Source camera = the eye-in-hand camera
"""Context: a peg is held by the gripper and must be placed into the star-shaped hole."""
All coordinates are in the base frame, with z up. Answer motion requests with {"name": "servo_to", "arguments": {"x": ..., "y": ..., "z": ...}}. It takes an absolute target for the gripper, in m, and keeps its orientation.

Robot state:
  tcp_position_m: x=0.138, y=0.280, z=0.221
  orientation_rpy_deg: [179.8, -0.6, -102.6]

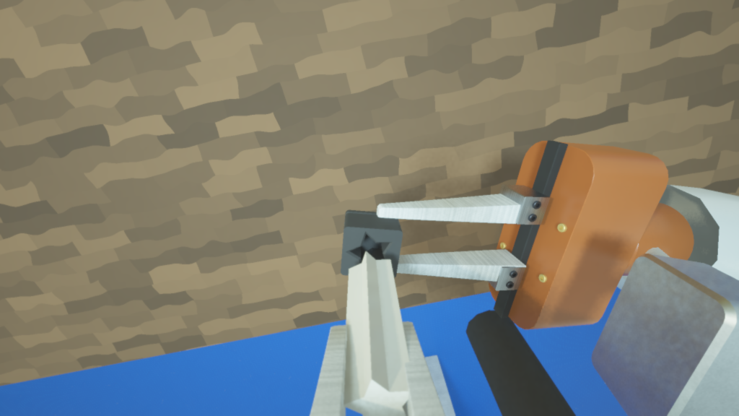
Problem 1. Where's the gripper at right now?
x=0.138, y=0.280, z=0.221

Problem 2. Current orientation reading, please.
[179.8, -0.6, -102.6]
